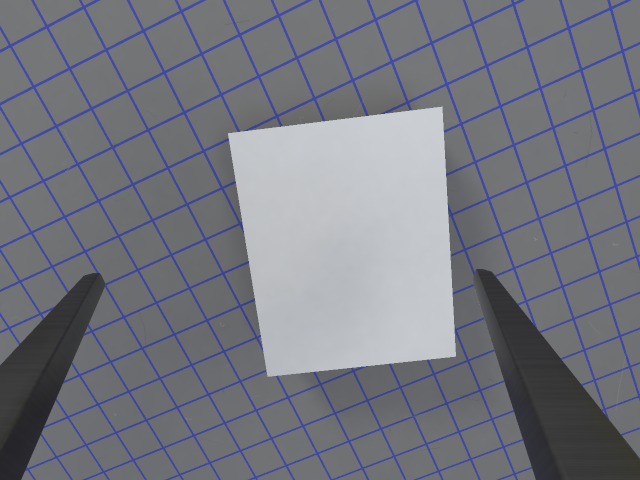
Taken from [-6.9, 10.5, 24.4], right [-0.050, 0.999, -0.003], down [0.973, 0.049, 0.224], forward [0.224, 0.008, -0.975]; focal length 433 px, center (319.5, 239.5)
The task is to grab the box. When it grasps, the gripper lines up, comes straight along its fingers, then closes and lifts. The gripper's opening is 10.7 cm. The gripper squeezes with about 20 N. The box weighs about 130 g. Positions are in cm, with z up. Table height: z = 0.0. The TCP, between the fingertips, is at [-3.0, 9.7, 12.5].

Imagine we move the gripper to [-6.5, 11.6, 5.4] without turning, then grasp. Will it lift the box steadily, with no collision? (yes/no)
no
